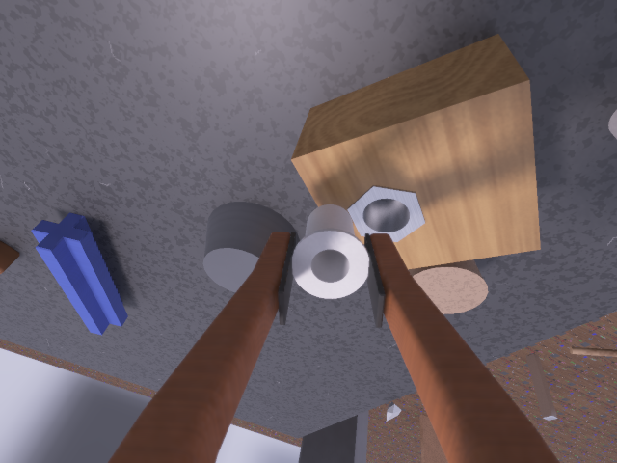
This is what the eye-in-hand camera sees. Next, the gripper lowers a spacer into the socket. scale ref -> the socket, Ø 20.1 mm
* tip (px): (329, 226)
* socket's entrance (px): (386, 216)
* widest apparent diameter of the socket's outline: 47 px
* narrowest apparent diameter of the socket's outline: 34 px
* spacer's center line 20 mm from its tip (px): (329, 247)
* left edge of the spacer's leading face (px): (306, 224)
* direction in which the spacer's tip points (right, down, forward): [0.05, -0.42, 0.91]
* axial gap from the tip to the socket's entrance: 10.1 mm
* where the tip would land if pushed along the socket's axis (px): (332, 210)

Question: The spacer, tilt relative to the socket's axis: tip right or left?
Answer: left

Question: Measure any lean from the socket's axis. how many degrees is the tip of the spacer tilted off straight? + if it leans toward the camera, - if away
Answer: -21°
